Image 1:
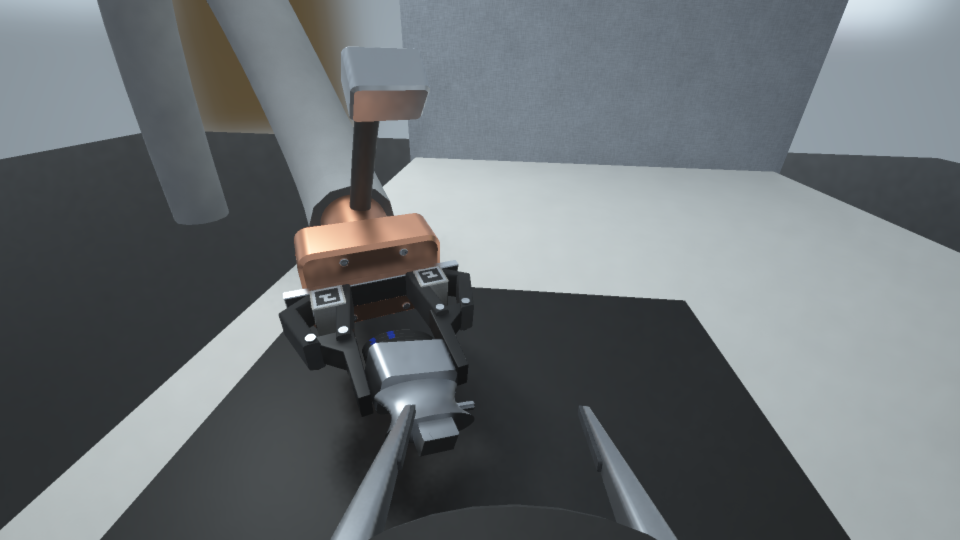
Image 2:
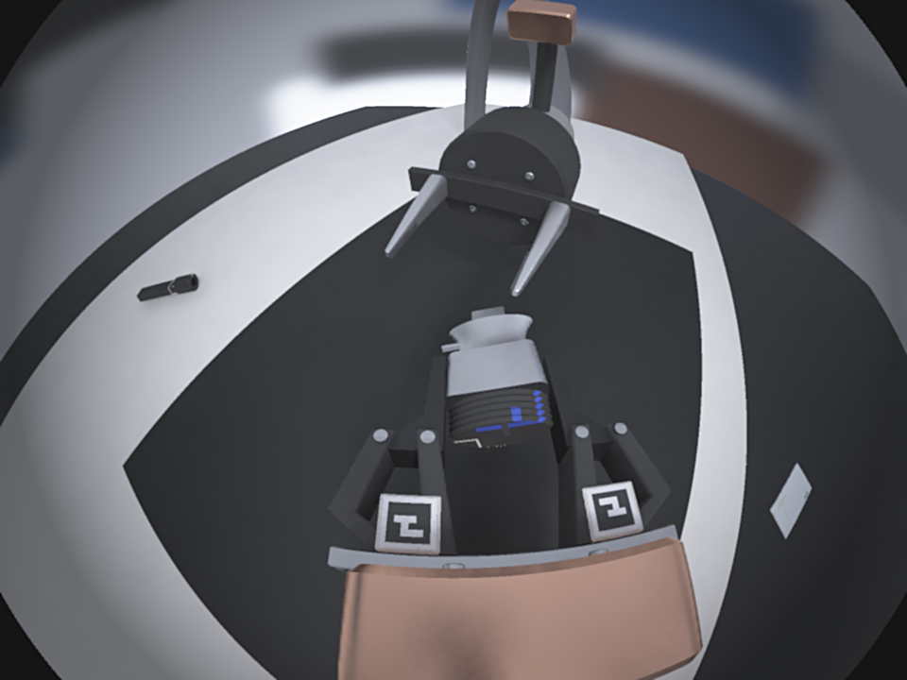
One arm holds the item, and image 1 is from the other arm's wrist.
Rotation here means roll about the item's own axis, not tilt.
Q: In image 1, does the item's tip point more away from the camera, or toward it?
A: toward
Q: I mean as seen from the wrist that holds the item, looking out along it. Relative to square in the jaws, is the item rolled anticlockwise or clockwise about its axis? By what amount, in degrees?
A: 15 deg anticlockwise
